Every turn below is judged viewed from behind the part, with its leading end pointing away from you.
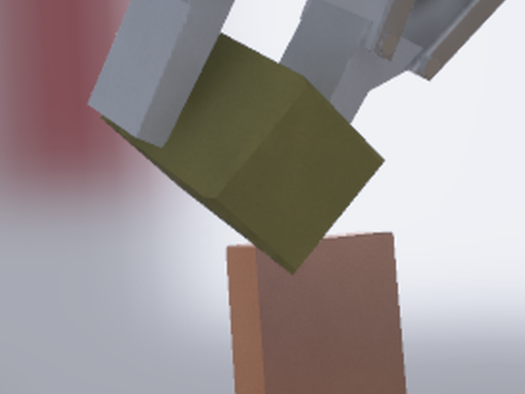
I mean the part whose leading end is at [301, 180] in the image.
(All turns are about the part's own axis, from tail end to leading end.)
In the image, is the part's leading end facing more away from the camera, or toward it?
toward
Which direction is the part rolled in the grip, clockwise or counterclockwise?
counterclockwise
